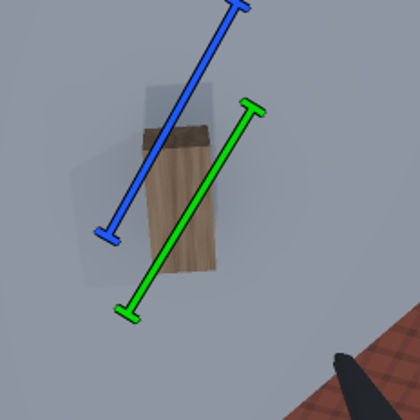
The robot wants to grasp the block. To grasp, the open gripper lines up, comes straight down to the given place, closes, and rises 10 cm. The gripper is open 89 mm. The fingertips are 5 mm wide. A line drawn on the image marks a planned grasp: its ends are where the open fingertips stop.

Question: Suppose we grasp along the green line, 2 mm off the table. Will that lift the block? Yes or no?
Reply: No
